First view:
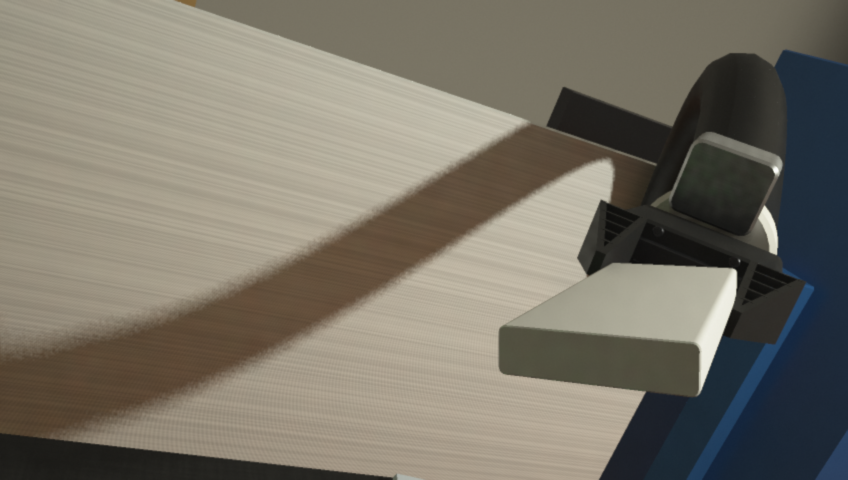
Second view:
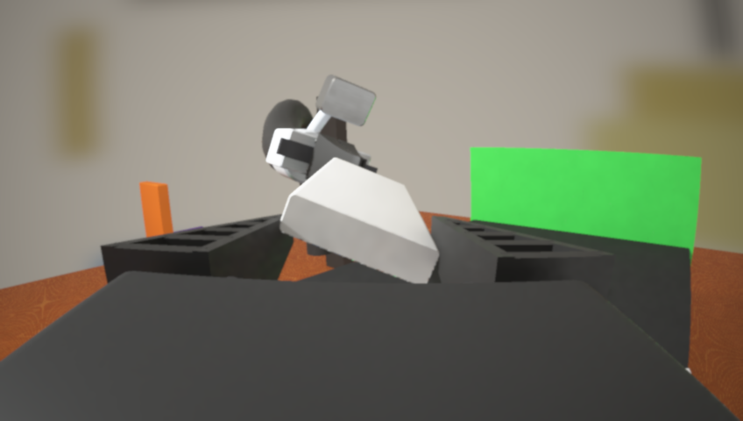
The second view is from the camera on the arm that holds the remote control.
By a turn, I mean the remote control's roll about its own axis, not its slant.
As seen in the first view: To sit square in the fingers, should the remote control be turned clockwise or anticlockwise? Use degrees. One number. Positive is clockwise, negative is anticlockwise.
21.4
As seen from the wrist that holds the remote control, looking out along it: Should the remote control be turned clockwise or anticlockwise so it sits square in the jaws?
Anticlockwise
